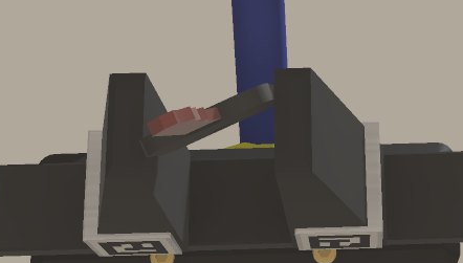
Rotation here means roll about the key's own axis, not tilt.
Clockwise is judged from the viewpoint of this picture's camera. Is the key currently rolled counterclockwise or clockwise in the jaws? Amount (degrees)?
counterclockwise, 23°

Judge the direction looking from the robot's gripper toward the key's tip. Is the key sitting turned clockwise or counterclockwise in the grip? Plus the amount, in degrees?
clockwise, 23°

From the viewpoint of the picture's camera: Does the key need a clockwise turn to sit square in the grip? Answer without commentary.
yes
